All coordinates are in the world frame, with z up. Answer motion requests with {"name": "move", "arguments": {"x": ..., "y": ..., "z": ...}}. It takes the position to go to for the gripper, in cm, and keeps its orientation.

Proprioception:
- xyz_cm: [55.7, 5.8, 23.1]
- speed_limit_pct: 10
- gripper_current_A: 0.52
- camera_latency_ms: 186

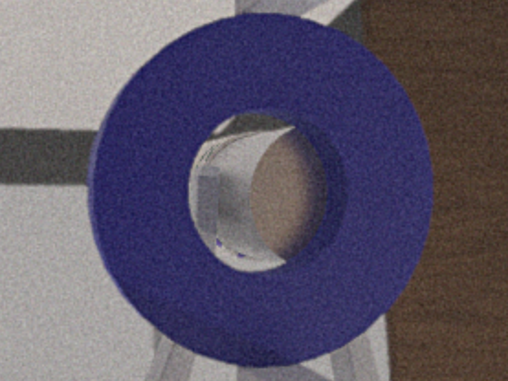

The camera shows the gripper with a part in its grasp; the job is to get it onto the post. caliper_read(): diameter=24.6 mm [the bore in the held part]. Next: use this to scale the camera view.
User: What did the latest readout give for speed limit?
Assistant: 10%
